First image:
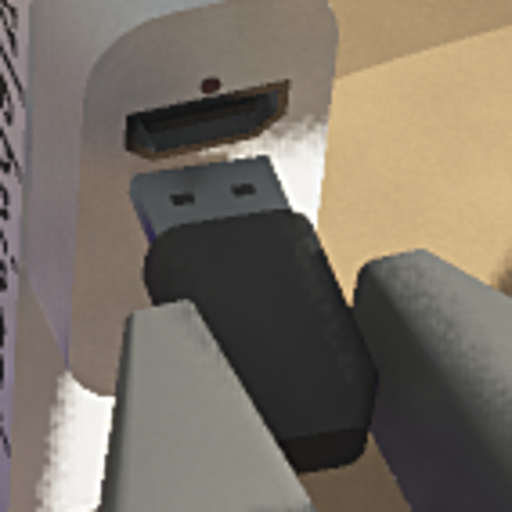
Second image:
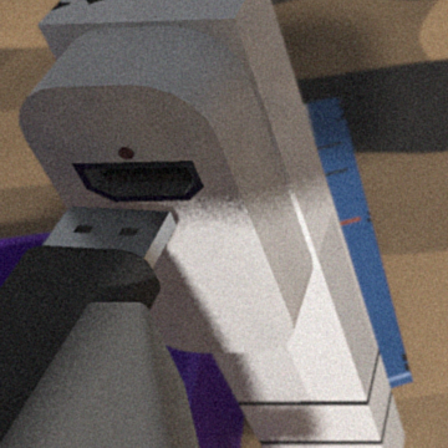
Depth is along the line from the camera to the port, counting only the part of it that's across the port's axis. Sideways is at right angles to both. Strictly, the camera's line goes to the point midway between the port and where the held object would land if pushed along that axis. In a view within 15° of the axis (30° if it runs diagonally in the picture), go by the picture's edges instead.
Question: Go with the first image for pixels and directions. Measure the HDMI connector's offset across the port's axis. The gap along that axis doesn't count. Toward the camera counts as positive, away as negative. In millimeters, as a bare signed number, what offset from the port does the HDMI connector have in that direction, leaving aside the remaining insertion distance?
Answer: -2

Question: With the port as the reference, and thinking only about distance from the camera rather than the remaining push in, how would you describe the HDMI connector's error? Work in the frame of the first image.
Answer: Further from the camera than the target

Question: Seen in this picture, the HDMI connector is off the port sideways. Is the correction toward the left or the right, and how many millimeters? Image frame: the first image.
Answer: Toward the right, 3 mm

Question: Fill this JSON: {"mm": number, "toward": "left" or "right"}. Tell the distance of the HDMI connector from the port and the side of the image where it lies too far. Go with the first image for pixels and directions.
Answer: {"mm": 3, "toward": "left"}

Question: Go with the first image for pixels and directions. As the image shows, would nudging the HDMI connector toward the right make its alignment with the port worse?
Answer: No

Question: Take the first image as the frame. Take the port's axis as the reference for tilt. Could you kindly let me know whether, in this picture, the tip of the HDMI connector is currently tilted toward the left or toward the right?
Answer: The tip is tilted toward the right.

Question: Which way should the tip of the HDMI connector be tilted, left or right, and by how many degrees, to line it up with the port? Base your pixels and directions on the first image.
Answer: Left, 3 degrees

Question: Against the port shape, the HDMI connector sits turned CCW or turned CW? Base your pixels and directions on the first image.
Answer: CW

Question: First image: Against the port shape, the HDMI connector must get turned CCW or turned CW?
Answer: CCW

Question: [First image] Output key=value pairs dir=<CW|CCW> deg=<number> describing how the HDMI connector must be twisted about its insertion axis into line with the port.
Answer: dir=CCW deg=3
